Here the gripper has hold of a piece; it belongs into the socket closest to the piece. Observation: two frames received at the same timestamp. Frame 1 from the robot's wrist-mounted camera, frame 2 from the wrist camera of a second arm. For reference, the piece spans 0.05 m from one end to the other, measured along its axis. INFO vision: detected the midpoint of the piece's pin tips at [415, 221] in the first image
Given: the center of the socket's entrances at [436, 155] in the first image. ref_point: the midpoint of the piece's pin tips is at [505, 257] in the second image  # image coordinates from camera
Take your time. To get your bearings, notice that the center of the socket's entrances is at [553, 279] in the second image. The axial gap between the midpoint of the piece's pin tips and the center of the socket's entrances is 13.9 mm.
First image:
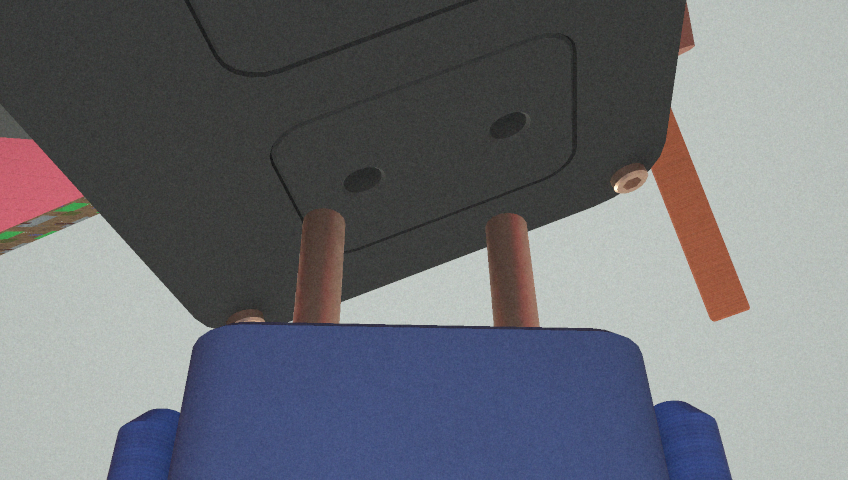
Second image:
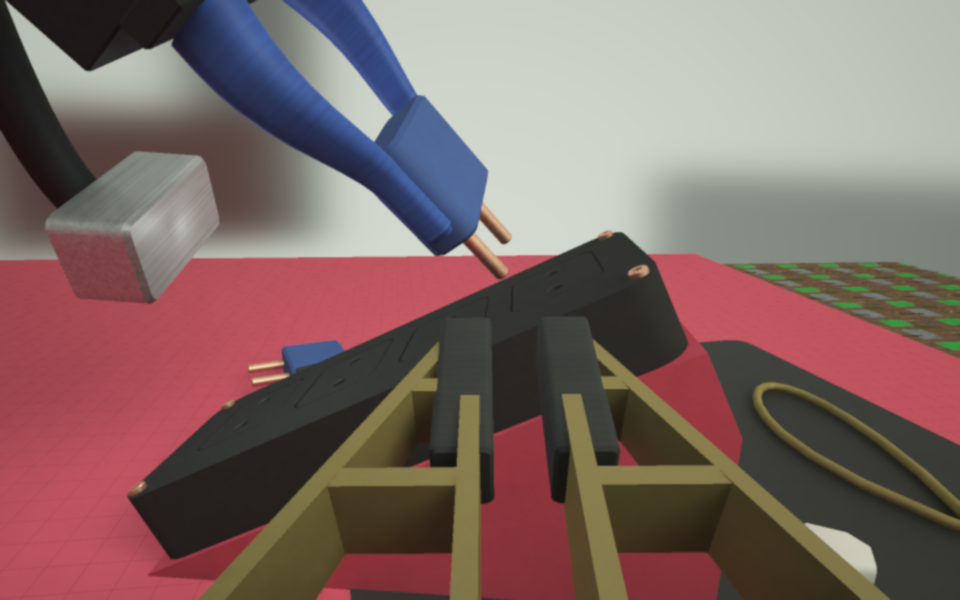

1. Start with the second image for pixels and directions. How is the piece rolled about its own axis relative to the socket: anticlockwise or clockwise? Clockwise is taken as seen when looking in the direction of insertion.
clockwise
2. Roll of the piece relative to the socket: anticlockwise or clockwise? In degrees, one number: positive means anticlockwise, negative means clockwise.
-14
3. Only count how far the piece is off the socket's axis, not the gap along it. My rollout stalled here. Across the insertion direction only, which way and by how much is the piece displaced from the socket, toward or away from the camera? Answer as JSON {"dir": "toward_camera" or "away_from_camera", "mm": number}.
{"dir": "toward_camera", "mm": 5}
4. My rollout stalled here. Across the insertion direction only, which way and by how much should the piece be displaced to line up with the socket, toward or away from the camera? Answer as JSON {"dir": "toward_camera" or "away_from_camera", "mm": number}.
{"dir": "away_from_camera", "mm": 5}
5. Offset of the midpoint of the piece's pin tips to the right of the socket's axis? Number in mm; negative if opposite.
-10
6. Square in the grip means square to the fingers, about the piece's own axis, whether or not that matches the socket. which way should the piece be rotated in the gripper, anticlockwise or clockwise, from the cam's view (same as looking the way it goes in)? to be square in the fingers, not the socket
anticlockwise
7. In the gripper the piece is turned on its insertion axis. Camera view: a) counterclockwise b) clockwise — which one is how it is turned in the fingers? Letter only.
b
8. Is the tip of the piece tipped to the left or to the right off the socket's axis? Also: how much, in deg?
right, 15°
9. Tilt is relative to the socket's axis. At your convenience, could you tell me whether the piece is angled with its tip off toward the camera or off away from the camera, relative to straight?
Away
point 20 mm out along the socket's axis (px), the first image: [495, 291]
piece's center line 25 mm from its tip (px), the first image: [418, 429]
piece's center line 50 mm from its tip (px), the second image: [389, 130]
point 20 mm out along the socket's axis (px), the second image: [527, 222]
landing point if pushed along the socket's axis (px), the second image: [524, 297]
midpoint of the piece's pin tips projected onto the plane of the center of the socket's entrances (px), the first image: [376, 123]
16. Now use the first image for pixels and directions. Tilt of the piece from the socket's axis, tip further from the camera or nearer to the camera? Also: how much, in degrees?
further, 16°
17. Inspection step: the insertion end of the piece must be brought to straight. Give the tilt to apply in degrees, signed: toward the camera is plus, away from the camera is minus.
16°
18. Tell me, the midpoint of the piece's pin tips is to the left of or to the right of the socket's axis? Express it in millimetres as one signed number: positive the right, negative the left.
-5
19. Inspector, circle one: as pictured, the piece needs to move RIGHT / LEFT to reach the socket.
Right
